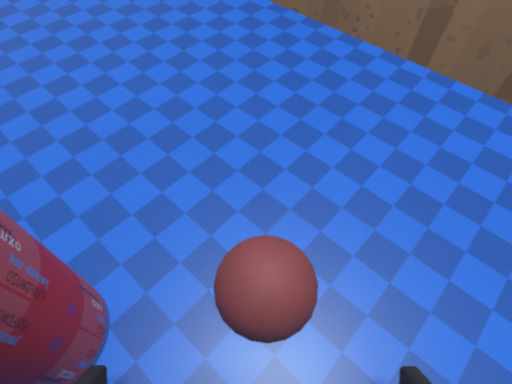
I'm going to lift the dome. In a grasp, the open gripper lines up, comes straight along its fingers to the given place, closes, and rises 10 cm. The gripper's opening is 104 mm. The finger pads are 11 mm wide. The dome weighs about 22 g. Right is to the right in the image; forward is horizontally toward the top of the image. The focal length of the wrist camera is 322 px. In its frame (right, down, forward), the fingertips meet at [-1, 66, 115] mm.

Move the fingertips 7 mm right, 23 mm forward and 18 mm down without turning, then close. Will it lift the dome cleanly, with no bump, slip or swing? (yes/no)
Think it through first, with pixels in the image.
Open fingertips: [151, 322] and [386, 323]
Their height above the table: 12 mm
Way in: clear.
The fingers overlap it by 4 mm from their tips.
They meet a corner or a slope.
That's too steep for friction to hold.
Answer: no
